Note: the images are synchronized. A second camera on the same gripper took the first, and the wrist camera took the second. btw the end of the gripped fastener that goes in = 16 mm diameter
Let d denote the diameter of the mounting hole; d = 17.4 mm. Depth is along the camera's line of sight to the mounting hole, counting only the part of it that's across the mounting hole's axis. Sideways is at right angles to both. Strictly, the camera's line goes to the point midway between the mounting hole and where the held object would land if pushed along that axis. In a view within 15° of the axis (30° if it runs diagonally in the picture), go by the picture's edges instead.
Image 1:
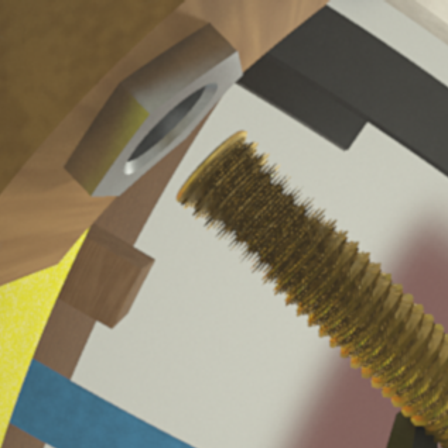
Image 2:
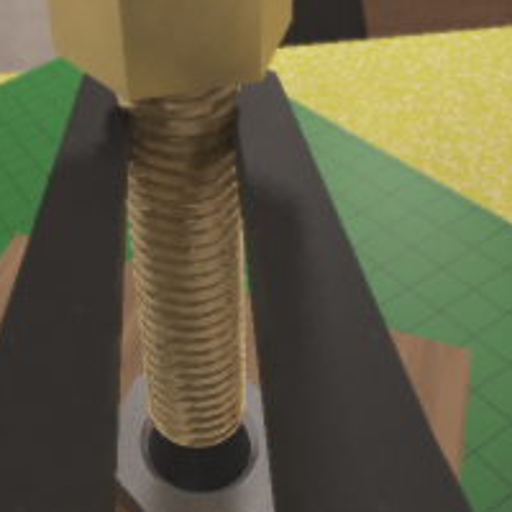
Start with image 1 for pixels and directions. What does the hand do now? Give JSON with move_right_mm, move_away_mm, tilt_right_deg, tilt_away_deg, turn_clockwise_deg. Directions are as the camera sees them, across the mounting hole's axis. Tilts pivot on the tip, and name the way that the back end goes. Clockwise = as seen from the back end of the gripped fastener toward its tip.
{"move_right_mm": -0.4, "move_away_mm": 0.1, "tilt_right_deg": -2, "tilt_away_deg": 1, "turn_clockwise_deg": 0}
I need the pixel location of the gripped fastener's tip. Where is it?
x=208, y=163
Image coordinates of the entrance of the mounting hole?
x=170, y=128
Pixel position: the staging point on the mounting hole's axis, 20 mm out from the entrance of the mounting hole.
x=255, y=215
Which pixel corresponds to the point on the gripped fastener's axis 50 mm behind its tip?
x=422, y=370
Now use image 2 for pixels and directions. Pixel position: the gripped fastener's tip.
x=197, y=406
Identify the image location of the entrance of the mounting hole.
x=199, y=439
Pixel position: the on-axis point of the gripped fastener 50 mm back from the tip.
x=182, y=165
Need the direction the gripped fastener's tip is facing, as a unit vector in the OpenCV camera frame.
[0.07, 0.84, 0.54]
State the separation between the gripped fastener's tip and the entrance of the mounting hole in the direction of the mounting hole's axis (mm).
8.7 mm
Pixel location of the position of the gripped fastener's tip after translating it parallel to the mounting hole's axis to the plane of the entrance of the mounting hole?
x=197, y=439
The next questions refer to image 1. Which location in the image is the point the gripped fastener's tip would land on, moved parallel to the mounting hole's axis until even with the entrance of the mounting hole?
x=172, y=126
